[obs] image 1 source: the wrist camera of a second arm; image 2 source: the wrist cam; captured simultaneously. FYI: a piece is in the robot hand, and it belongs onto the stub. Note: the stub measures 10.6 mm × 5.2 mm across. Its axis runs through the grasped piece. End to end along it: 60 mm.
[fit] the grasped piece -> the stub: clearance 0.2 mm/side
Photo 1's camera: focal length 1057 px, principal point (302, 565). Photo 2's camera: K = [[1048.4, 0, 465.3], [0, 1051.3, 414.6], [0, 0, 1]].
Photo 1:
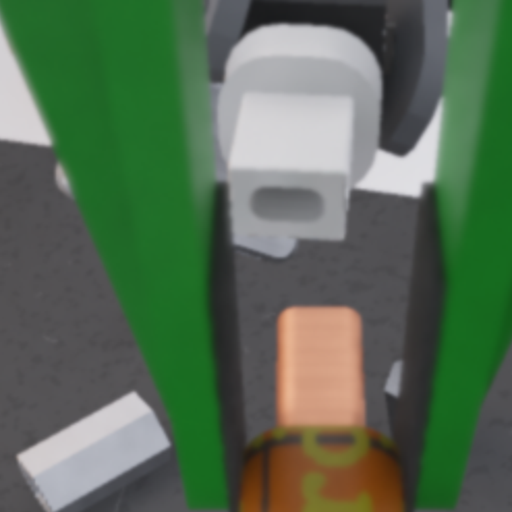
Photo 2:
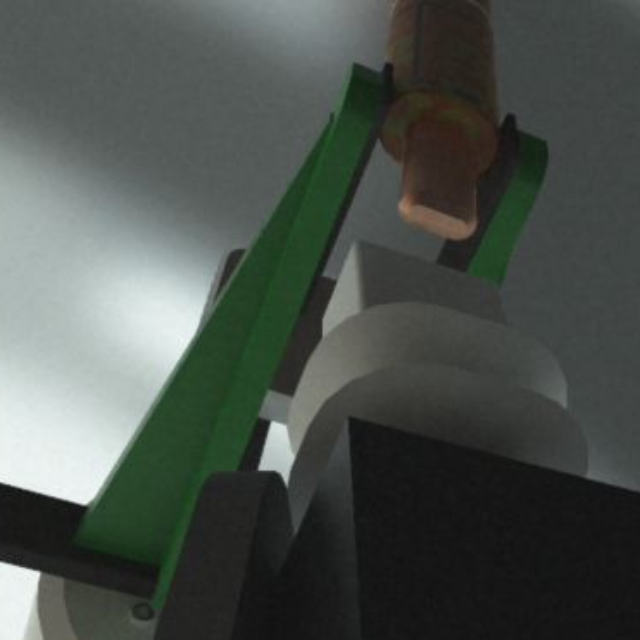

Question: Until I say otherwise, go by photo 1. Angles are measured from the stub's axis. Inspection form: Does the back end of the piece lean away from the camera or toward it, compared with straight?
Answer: The back end leans 7° away from the camera.
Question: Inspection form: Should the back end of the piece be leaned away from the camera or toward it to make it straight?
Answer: The back end should be leaned 7° toward the camera.
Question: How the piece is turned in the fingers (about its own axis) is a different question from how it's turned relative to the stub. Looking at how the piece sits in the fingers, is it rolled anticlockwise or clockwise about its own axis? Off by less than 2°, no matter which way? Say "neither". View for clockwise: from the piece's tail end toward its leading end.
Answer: clockwise
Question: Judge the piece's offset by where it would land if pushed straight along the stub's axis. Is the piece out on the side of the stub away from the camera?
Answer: Yes
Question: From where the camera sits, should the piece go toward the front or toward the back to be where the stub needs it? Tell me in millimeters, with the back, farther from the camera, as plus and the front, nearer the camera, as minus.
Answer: -3.4 mm
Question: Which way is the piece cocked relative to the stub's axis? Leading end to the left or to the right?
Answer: left
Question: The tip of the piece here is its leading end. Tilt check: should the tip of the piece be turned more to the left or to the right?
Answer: right
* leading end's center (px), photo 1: (287, 205)
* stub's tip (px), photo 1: (319, 315)
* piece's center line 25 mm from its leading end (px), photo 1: (300, 114)
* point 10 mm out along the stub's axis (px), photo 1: (318, 260)
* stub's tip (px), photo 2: (437, 221)
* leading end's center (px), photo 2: (410, 303)
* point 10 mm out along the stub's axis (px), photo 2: (436, 264)
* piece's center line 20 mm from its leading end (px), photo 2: (427, 413)
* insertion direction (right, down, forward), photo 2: [-0.01, -0.67, 0.75]
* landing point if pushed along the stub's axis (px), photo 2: (416, 187)
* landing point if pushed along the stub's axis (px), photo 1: (285, 333)
